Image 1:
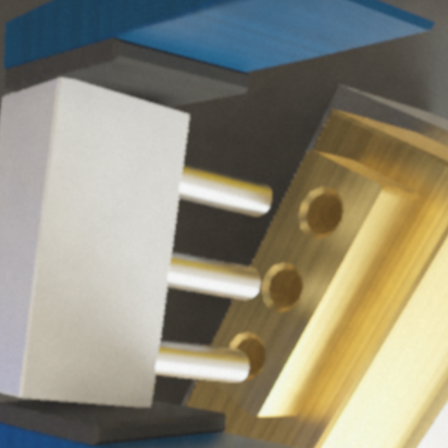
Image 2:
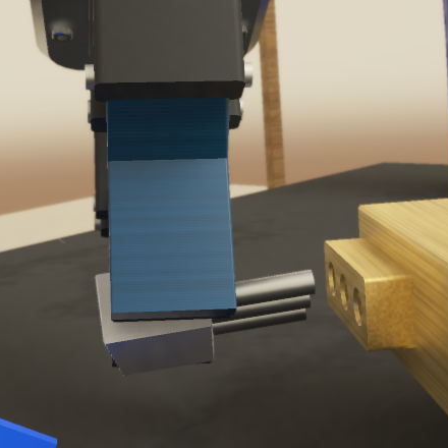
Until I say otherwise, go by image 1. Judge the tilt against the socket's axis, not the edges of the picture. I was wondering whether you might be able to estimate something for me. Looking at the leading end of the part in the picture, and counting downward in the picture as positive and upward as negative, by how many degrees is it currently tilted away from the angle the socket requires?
+3°
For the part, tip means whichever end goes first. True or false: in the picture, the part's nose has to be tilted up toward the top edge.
True
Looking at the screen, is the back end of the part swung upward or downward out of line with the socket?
upward
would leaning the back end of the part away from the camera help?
no
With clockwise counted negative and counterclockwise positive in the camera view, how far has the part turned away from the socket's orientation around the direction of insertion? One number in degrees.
+27°
